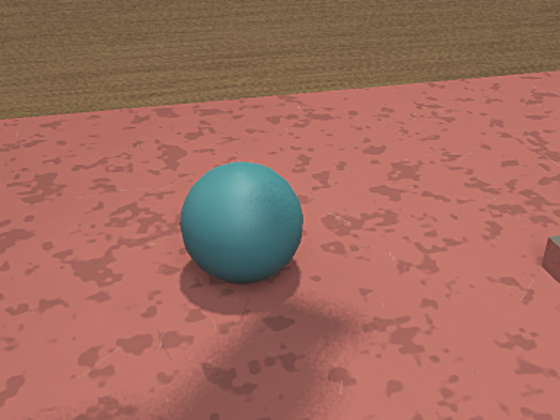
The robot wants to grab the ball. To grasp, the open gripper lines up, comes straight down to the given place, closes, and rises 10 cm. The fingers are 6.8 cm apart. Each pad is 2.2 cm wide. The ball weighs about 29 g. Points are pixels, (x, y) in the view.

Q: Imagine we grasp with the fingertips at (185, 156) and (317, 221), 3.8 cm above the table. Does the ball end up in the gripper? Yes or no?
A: No
